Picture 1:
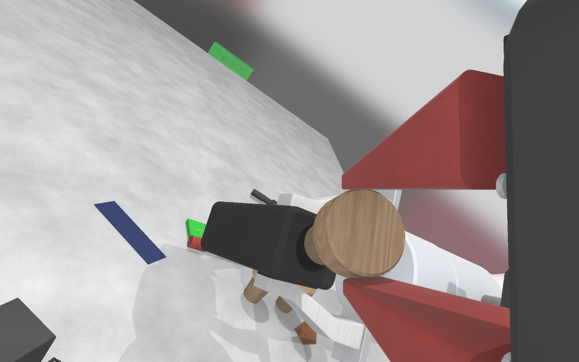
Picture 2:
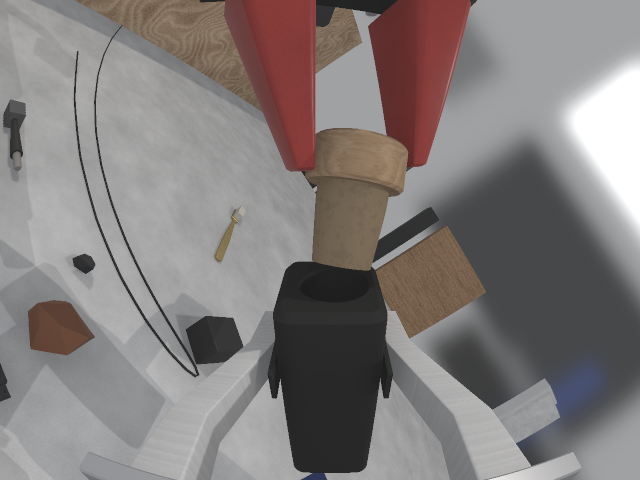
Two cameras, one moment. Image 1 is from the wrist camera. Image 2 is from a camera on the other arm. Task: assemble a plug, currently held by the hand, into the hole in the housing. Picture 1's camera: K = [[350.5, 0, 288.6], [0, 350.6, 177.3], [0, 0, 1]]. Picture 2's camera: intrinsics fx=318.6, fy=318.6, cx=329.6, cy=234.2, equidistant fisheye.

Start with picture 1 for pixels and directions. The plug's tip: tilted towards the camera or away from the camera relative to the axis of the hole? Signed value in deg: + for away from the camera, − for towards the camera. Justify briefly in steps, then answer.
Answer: Tip at x=323, y=243
30 mm back along its center line: x=355, y=234
If it were straight, that would be at x=374, y=253
The difference has a component of 17.3 px towards the camera
At about 1.82 px/mm, that's 17.3 / 1.82 = 9.5 mm
Its back end leans asin(9.5 / 30) = 18° that way, so its tip points away from the camera
So: 18
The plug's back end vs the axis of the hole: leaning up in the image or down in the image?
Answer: Up
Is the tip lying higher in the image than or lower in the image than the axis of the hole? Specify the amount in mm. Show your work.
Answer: Tip at x=323, y=243, hole at x=315, y=247
Gap along the axis ≈ 6.1 mm
Pushed straight in, it lands at x=314, y=242
Its miss has a component of 4.9 px up in the image
Scale that way ≈ 2.16 px/mm
Offset = 4.9 / 2.16 = 2.3 mm
So: Higher, 2.3 mm
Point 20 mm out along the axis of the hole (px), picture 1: x=345, y=253
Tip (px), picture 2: x=341, y=264
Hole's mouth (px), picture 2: x=334, y=283
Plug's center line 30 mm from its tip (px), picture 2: x=355, y=172
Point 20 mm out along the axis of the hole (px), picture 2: x=334, y=224
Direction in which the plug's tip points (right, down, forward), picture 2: [-0.16, 0.99, 0.00]
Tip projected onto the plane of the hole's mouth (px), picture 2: x=340, y=281
